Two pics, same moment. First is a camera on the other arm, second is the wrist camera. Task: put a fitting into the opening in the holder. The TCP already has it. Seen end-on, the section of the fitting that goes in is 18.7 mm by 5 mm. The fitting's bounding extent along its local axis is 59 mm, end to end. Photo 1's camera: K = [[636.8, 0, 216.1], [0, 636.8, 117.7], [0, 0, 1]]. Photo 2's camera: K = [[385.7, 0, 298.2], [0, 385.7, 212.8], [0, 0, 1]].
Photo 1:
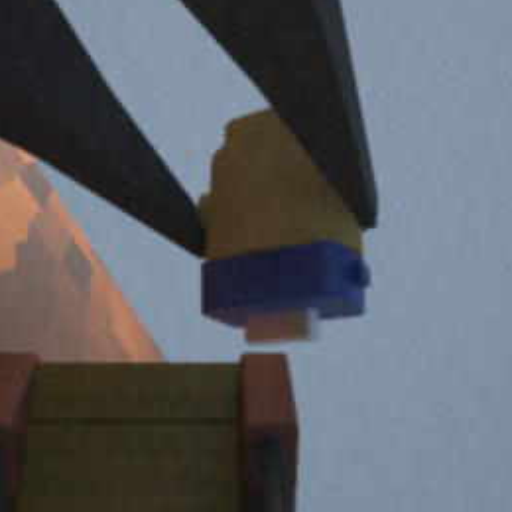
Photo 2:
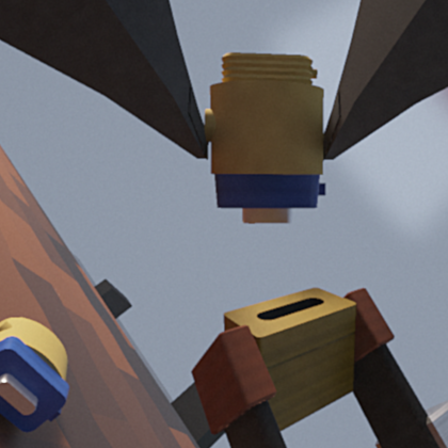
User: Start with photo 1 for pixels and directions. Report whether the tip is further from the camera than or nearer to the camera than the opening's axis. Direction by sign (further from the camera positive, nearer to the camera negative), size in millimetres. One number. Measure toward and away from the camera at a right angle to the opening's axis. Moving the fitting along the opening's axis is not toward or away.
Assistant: 48

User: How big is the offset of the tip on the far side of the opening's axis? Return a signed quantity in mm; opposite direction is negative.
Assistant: 48

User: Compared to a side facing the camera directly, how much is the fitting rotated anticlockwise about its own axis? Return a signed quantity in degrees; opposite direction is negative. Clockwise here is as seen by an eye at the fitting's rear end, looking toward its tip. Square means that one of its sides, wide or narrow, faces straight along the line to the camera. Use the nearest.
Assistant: -29.2

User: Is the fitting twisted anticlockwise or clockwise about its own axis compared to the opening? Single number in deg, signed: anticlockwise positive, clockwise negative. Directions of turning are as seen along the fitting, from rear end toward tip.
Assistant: -34.4

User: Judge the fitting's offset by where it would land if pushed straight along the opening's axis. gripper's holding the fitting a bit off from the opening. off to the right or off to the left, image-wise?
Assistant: to the right

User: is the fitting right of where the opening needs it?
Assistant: yes

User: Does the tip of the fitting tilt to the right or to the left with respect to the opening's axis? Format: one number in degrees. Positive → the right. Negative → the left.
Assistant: -2.4

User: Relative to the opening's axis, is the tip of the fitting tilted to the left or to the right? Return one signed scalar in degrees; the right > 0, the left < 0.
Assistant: -2.4

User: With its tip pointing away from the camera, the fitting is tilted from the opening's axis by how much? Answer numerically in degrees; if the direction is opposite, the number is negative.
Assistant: -3.2

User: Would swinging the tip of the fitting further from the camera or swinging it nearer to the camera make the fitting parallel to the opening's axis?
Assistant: Further
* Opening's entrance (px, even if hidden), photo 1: (142, 368)
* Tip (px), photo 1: (281, 341)
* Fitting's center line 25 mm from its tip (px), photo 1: (280, 235)
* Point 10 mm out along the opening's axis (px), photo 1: (145, 301)
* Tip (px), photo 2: (267, 222)
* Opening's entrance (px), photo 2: (292, 308)
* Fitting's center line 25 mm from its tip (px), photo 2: (267, 154)
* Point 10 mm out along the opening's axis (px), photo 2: (292, 267)
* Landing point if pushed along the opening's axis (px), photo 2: (267, 251)
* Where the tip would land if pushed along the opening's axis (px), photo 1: (283, 394)

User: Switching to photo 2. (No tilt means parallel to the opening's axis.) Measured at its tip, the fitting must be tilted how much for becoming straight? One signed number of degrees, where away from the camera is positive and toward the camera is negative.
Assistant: +4.0°

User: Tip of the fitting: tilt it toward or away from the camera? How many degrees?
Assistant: Away, 4.0°
